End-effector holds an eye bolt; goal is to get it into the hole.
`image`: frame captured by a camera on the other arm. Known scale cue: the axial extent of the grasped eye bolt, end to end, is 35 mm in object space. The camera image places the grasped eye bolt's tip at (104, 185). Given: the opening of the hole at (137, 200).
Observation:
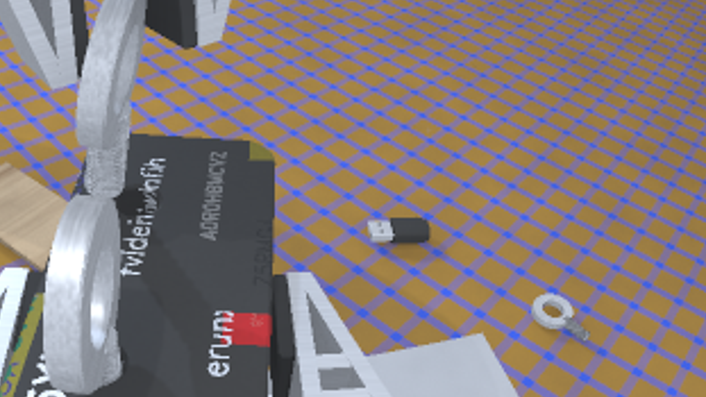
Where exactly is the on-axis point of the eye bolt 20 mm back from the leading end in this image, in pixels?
(111, 90)

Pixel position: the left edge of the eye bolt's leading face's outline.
(85, 185)

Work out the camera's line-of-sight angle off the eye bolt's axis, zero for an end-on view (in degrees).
40°

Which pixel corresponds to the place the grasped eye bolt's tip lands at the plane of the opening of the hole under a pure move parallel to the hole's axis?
(104, 189)

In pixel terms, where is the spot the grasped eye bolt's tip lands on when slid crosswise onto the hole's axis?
(137, 196)

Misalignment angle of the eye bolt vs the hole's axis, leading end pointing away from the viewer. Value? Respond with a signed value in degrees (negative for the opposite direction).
11

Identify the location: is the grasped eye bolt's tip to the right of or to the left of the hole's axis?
left

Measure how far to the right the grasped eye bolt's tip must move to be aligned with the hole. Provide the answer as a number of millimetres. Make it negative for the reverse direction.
4.8

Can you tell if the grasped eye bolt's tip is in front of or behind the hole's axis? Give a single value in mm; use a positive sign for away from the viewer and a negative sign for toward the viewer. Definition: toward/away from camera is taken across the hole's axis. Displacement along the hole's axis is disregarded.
2.9

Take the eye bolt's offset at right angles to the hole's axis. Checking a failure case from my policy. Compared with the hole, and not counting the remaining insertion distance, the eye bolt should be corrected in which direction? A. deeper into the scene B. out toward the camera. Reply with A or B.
B

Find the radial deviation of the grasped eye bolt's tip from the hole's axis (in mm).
5.6 mm
